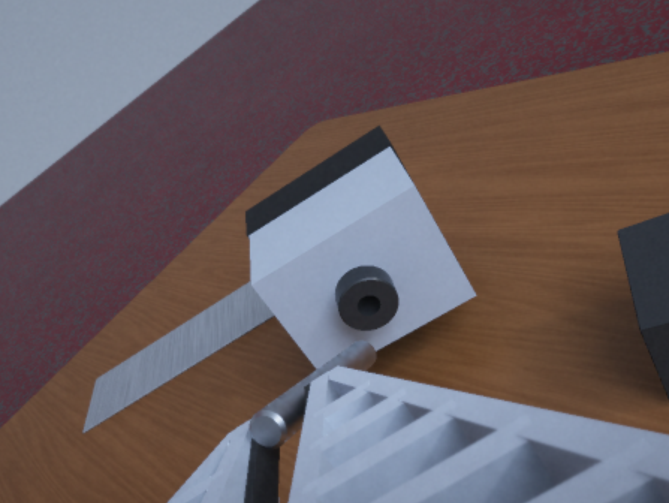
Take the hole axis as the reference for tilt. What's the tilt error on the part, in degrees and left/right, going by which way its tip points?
19° right
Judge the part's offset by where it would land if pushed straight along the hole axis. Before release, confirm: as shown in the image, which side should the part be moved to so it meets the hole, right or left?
Right
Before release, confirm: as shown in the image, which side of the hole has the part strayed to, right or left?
Left
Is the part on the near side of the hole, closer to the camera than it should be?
Yes
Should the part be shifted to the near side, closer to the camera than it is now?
No
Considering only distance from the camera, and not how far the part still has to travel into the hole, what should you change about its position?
Move it farther from the camera
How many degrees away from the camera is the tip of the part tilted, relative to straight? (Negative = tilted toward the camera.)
27°
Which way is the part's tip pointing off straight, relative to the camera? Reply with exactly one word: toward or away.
away
